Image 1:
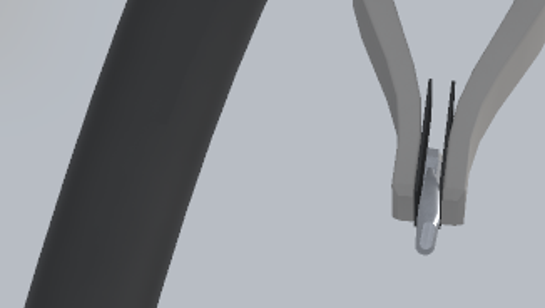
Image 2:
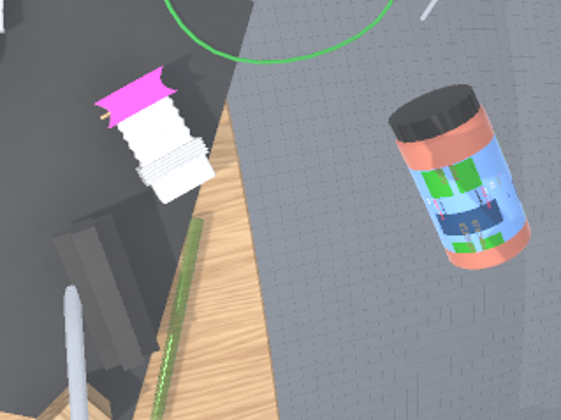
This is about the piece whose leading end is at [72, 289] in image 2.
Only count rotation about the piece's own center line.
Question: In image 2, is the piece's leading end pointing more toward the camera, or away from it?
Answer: away
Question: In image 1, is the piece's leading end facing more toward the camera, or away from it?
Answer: toward
